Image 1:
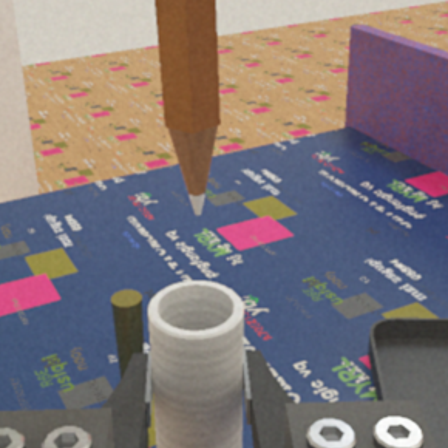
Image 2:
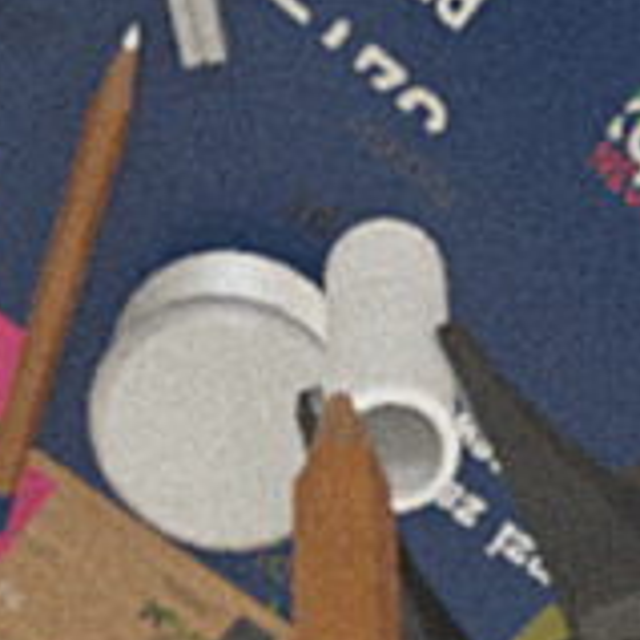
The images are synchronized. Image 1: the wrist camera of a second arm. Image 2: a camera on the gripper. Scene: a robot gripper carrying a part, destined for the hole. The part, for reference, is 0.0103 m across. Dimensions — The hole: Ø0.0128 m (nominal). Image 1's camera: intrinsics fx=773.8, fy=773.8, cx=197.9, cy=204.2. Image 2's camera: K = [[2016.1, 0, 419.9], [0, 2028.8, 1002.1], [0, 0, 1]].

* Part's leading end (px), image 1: [198, 213]
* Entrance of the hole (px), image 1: [195, 306]
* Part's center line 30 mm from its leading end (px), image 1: [188, 54]
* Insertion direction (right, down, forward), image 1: [0.02, 0.87, 0.49]
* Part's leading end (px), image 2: [339, 379]
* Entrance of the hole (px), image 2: [391, 452]
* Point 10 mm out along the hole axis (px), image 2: [393, 495]
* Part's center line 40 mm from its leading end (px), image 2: [346, 612]
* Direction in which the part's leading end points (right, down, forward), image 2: [-0.04, -0.76, 0.65]
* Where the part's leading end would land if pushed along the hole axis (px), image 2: [339, 341]
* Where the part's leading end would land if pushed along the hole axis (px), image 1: [199, 257]
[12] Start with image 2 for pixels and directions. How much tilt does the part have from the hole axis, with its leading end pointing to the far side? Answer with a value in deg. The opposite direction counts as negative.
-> -6
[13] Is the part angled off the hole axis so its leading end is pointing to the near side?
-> Yes
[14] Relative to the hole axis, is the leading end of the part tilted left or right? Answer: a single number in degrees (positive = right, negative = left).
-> -1
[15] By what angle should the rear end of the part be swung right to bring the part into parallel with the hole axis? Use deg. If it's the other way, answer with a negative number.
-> -1
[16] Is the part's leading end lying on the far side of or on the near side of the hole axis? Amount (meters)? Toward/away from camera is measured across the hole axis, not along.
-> Near side, 0.0137 m
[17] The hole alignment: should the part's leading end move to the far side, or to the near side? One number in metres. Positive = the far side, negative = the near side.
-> 0.0137
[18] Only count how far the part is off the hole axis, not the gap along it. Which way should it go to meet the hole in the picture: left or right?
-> Right
